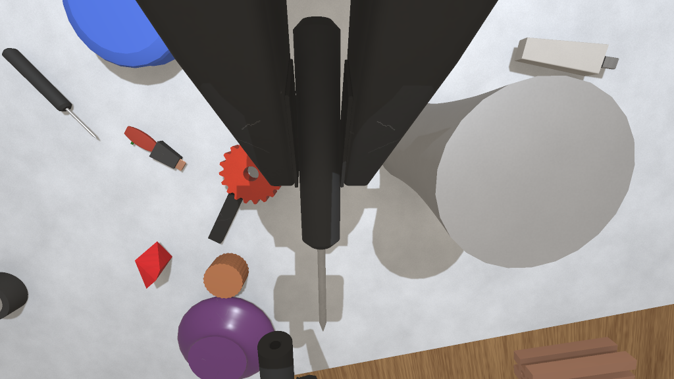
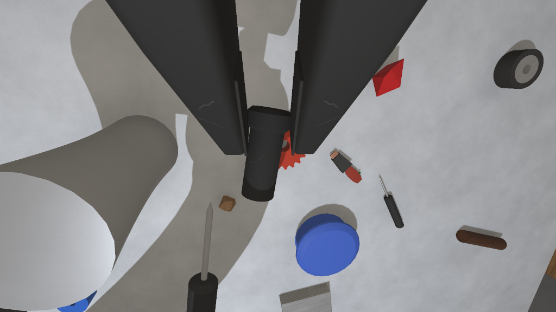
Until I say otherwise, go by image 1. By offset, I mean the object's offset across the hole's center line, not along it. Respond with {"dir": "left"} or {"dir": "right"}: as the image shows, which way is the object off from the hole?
{"dir": "right"}
